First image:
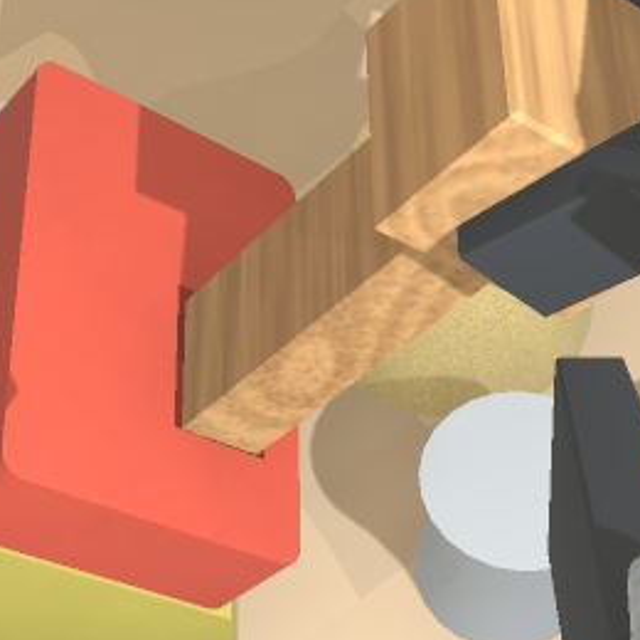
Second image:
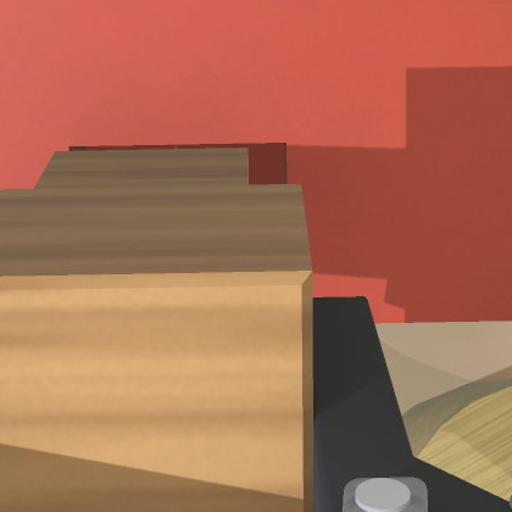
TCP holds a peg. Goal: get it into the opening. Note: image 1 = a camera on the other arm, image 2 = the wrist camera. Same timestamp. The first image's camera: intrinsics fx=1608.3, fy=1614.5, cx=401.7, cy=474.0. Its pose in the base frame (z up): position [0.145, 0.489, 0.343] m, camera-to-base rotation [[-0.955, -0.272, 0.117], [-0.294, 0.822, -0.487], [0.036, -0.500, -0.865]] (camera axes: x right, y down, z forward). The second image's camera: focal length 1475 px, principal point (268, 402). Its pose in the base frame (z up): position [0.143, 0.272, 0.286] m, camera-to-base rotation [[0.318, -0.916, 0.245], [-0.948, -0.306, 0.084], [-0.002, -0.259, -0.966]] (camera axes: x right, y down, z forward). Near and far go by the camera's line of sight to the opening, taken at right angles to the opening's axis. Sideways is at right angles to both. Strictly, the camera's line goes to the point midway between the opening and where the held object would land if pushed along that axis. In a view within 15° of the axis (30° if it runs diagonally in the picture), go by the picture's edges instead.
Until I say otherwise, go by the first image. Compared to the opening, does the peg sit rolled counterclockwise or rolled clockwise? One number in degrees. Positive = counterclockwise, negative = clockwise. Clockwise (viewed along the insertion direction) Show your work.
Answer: Across its tip, its midline runs from (185, 366) to (250, 391)
Matched to the opening, that would run from (185, 366) to (250, 391)
So it's rolled about 0°
Answer: 0
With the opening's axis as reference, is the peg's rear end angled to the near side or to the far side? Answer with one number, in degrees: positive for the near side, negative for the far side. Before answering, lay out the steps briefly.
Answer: Tip at (218, 379)
50 mm back along its center line: (364, 260)
If it were straight, that would be at (369, 262)
The difference has a component of 2.2 px to the near side
At about 3.19 px/mm, that's 2.2 / 3.19 = 0.7 mm
Its rear end leans asin(0.7 / 50) = 1° that way, so its tip points to the far side
Answer: 1
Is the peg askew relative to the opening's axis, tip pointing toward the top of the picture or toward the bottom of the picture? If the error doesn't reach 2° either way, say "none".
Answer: none
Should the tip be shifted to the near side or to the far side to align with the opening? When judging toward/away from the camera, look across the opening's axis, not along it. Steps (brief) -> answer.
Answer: The first image: tip at (218, 379), opening at (221, 371)
The second image: tip at (154, 202), opening at (180, 211)
Let g be the gap along the axis, d the offset away from the first image's camera, and s the offset downward in the first image
s ≈ 1.0 mm
In the first image it looks -1.5 mm out along the axis: 0.73 g + 0.69 d = -1.5
In the second image it looks -4.4 mm across the axis (right is positive): 0.87 d - 0.49 s = -4.4
Solving: g = 2.2 mm, d = -4.5 mm
Answer: far side
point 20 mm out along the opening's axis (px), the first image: (277, 327)
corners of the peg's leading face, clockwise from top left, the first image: (187, 308), (250, 334), (250, 451), (183, 427)
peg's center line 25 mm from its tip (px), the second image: (144, 244)
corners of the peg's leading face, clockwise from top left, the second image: (61, 155), (242, 152), (244, 248), (68, 252)
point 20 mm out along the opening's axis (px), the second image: (174, 246)
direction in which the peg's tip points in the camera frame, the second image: [-0.01, -0.37, 0.93]
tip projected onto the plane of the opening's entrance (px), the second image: (155, 199)
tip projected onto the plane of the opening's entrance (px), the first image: (212, 384)
